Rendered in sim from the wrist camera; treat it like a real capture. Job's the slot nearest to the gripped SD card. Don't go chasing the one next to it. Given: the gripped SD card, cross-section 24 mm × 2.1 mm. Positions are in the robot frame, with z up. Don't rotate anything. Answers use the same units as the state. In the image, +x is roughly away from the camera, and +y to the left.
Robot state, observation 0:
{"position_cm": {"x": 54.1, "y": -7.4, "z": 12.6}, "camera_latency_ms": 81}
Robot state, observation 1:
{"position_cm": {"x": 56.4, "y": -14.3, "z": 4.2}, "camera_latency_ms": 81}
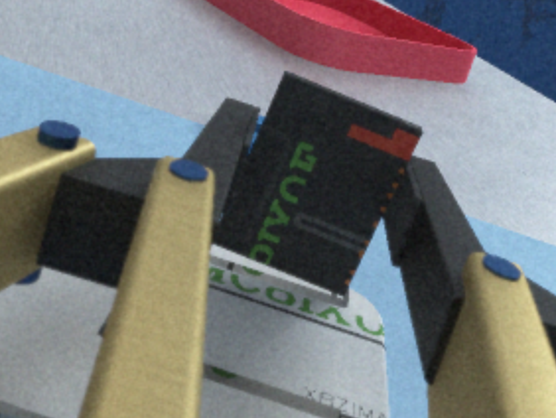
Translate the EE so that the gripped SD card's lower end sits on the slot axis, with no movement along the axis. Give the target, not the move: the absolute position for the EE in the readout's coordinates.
{"x": 56.4, "y": -14.3, "z": 4.2}

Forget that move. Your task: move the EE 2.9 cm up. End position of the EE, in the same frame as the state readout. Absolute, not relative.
{"x": 56.4, "y": -14.3, "z": 7.1}

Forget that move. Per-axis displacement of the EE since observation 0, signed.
{"x": 2.3, "y": -6.9, "z": -8.4}

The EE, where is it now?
{"x": 56.4, "y": -14.3, "z": 4.2}
